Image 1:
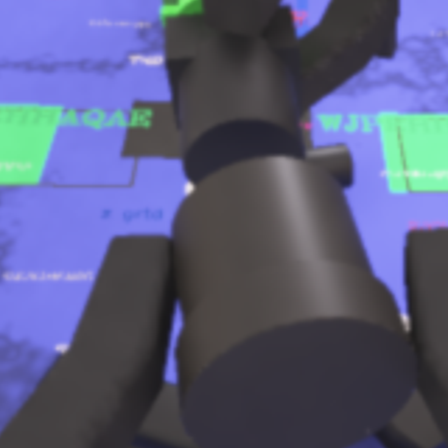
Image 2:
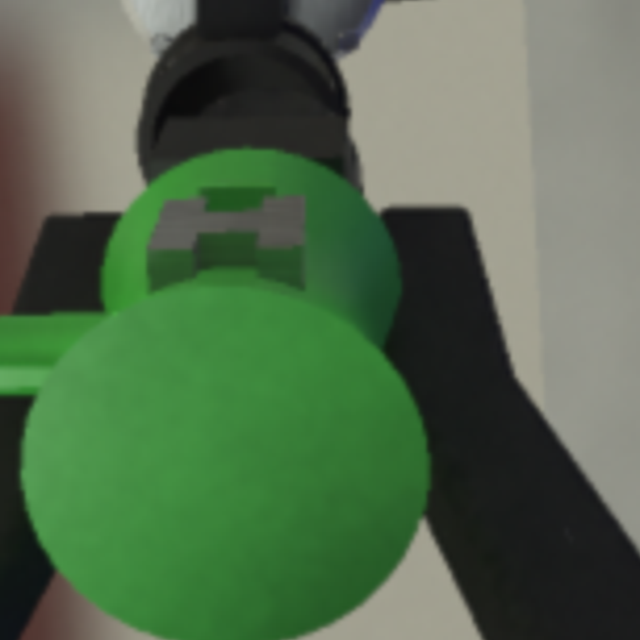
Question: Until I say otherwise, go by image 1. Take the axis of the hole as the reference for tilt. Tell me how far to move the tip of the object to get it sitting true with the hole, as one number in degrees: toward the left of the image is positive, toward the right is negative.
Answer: -5°
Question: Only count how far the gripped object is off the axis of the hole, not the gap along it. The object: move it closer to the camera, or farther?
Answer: Closer
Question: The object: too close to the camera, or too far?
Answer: Too far
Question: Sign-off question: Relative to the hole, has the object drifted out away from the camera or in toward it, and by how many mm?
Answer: Out away from the camera, 3.4 mm
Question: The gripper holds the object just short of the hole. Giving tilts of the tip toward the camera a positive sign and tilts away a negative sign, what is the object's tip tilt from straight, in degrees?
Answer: -2°
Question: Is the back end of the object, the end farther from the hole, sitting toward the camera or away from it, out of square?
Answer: Toward the camera
